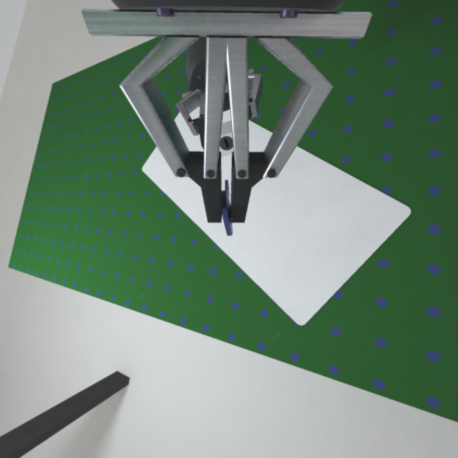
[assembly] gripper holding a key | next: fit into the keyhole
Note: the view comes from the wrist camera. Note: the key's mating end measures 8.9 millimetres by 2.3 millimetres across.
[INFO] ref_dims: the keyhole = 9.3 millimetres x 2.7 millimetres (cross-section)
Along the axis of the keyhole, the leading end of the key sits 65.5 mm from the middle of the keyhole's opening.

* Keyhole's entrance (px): [226, 143]
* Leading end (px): [227, 182]
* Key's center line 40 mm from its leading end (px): [227, 217]
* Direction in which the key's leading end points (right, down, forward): [-0.01, -0.74, 0.67]
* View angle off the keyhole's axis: 23.6°
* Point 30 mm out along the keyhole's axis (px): [226, 157]
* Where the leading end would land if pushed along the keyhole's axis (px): [227, 145]
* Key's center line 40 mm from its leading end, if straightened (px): [227, 216]
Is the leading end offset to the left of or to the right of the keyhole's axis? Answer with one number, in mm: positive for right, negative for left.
0.6
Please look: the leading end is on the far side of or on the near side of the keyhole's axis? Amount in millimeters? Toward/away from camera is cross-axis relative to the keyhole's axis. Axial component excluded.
Far side, 2.3 mm
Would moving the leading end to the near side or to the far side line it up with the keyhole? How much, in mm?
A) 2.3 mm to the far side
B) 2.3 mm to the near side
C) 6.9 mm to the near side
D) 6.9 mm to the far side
B
